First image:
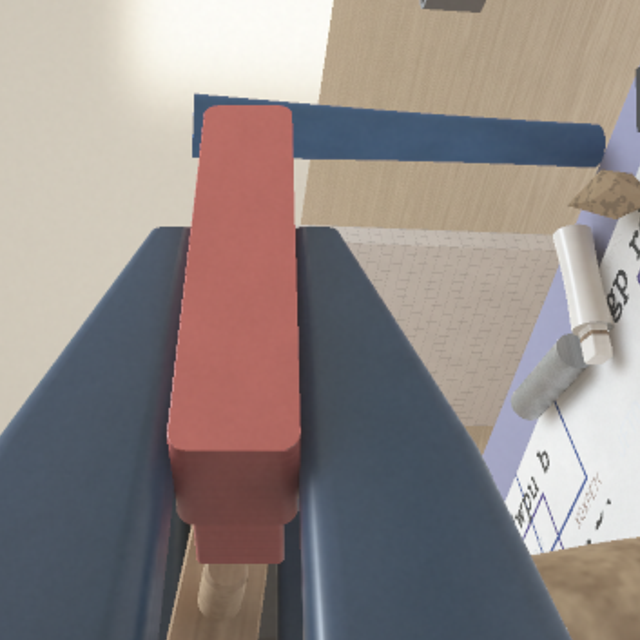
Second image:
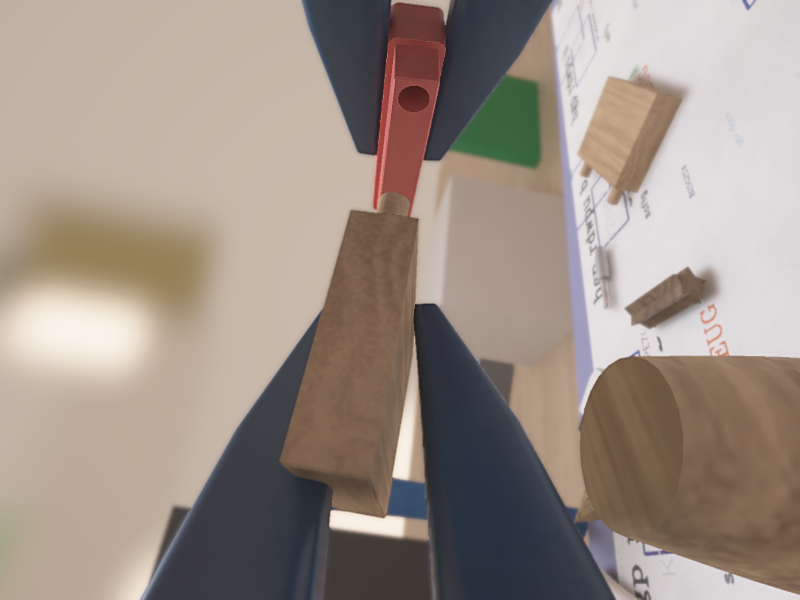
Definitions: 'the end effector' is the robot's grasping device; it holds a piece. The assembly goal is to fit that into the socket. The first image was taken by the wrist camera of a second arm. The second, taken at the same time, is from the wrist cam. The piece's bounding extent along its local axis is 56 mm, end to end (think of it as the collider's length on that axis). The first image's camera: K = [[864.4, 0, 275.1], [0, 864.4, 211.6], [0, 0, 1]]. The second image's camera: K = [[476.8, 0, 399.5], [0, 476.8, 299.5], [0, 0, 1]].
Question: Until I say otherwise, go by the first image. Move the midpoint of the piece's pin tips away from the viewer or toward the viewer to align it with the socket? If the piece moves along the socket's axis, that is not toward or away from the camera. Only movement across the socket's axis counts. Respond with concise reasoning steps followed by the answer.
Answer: The first image: leading end at (251, 431), socket at (246, 368)
The second image: leading end at (396, 263), socket at (401, 174)
Let g be the gap along the axis, d the offset away from the first image's camera, and s the offset to the right in the first image
s ≈ 0.4 mm
In the first image it looks 10.1 mm out along the axis: 0.65 g - 0.76 d = 10.1
In the second image it looks 21.9 mm out along the axis: 0.74 g + 0.67 d + 0.1 s = 21.9
Solving: g = 23.4 mm, d = 6.7 mm
Answer: Toward

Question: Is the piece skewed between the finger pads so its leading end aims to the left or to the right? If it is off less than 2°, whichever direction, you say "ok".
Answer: Right

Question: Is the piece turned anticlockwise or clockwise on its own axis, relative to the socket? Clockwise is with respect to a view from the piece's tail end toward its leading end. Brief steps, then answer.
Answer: Across its leading end, its midline runs from (232, 427) to (269, 435)
Matched to the socket, that would run from (232, 429) to (269, 433)
So it's rolled about 7° anticlockwise
Answer: Anticlockwise

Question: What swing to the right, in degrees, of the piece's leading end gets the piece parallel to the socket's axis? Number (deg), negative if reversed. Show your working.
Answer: Leading end at (251, 431)
50 mm back along its center line: (218, 585)
If it were straight, that would be at (255, 584)
The difference has a component of 37.2 px to the left
At about 5.02 px/mm, that's 37.2 / 5.02 = 7.4 mm
Its tail end leans asin(7.4 / 50) = 9° that way, so its leading end points to the right
Answer: -9

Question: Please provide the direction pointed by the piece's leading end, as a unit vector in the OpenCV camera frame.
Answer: [0.15, -0.77, -0.62]

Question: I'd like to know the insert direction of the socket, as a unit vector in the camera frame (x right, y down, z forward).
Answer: [0.00, -0.77, -0.64]

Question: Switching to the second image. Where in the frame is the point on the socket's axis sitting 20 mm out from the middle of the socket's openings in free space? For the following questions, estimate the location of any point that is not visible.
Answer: (399, 236)

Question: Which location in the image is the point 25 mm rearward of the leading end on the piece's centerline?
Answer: (377, 353)

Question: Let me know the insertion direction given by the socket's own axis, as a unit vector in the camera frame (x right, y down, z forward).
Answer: [0.02, -0.89, 0.46]

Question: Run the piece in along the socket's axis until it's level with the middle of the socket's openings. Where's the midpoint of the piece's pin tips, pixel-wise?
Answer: (398, 191)

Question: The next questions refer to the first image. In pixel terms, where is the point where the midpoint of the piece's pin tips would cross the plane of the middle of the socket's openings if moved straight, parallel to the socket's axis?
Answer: (248, 332)
